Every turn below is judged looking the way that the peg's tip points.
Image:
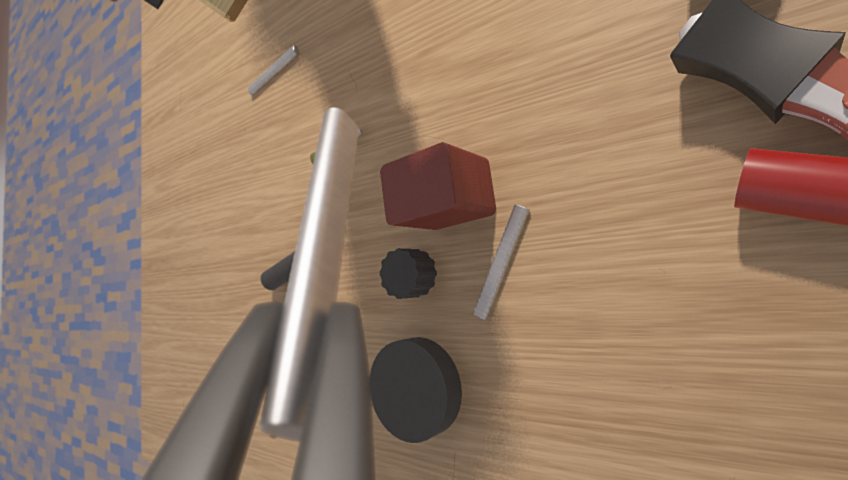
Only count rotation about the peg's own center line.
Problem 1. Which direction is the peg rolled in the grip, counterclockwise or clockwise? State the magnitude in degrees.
counterclockwise, 31.7°
